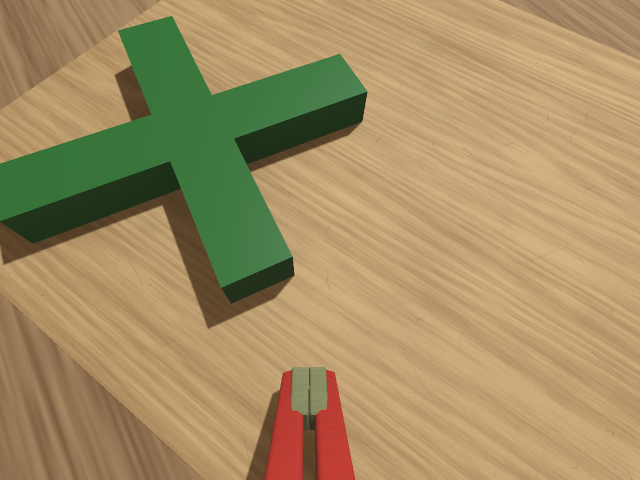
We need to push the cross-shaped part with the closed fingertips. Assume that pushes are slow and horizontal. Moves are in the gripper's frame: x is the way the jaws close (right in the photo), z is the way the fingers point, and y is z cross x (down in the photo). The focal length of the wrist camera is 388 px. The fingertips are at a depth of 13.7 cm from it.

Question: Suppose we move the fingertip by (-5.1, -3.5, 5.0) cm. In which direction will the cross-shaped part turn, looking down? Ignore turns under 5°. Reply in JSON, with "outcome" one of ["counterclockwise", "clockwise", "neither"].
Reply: {"outcome": "clockwise"}

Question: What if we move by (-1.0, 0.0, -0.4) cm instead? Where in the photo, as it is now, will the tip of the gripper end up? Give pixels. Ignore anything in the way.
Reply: (280, 383)
